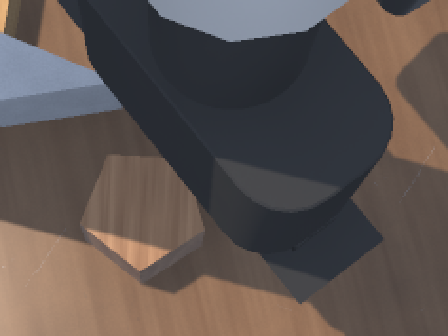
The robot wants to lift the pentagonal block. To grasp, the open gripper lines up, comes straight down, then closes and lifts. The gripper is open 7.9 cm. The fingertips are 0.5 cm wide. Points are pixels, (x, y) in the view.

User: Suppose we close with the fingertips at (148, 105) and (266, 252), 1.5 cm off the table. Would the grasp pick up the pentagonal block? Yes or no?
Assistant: No
